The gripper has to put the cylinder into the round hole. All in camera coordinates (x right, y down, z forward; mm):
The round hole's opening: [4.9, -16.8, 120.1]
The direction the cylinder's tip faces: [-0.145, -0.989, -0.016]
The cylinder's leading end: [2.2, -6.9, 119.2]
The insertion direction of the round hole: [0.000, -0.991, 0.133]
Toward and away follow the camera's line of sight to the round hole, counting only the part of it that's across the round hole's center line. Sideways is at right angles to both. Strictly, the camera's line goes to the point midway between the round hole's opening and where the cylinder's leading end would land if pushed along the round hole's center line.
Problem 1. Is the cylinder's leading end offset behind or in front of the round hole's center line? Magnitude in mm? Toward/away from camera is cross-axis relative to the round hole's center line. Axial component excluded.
0 mm
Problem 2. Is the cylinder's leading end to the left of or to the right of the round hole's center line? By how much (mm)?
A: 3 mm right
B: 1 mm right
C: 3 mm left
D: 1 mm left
C
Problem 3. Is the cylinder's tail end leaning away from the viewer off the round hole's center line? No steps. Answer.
Yes
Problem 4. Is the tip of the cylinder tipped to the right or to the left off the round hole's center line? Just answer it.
Left
